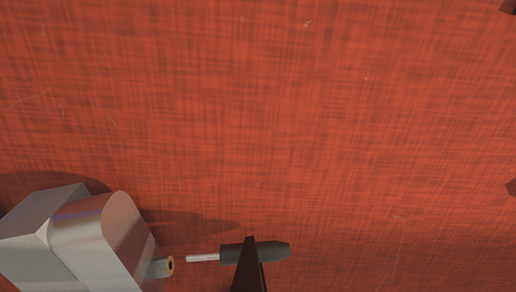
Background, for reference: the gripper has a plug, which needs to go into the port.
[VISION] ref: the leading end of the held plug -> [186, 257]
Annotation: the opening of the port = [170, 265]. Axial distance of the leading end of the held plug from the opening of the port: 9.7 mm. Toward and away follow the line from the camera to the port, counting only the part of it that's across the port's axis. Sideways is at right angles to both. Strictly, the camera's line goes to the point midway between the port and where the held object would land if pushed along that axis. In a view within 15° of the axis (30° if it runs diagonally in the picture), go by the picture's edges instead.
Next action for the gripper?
Tilt the plug's back end 5 degrees up in the image and 4 degrees toward the camera, pivoting on its tip. Shift the plug 2 mm down in the image and 3 mm away from the camera. Then guide it straight in.

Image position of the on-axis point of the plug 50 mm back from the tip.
[283, 250]

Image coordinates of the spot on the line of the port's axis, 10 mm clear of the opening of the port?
[189, 261]

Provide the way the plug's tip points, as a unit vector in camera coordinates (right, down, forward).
[-1.00, 0.08, 0.01]

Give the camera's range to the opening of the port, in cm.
15.0 cm

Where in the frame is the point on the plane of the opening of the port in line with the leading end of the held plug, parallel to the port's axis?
[167, 261]

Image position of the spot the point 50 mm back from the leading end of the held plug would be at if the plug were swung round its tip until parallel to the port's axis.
[282, 240]
